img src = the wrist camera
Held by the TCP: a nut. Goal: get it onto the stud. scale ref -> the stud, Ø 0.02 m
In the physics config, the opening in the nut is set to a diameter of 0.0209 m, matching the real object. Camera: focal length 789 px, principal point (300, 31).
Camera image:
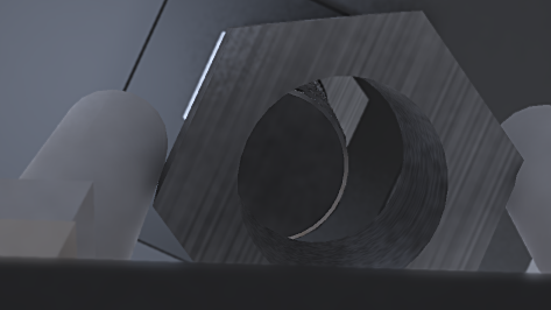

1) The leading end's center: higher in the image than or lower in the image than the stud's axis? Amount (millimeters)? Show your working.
Leading end at (318, 154), stud at (269, 165)
Gap along the axis ≈ 2.2 mm
Pushed straight on, it lands at (317, 151)
Its miss has a component of 14.0 px up in the image
Scale that way ≈ 8.22 px/mm
Offset = 14.0 / 8.22 = 1.7 mm
So: 1.7 mm higher
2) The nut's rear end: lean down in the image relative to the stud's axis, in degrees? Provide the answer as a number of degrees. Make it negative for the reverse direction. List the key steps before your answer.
Leading end at (318, 154)
10 mm back along its center line: (332, 169)
If it were straight, that would be at (321, 170)
The difference has a component of 0.5 px up in the image
At about 9.4 px/mm, that's 0.5 / 9.4 = 0.1 mm
Its rear end leans asin(0.1 / 10) = 1° that way, so its leading end points down in the image
So: -1
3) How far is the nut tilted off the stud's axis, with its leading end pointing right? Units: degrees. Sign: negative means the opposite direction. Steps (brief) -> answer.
Leading end at (318, 154)
10 mm back along its center line: (332, 169)
If it were straight, that would be at (321, 170)
The difference has a component of 10.4 px right
At about 9.42 px/mm, that's 10.4 / 9.42 = 1.1 mm
Its rear end leans asin(1.1 / 10) = 6° that way, so its leading end points left
So: -6
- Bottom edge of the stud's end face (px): (269, 239)
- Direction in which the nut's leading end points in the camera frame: [-0.13, -0.01, 0.99]
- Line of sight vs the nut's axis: 13°
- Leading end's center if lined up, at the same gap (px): (269, 168)
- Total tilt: 6°
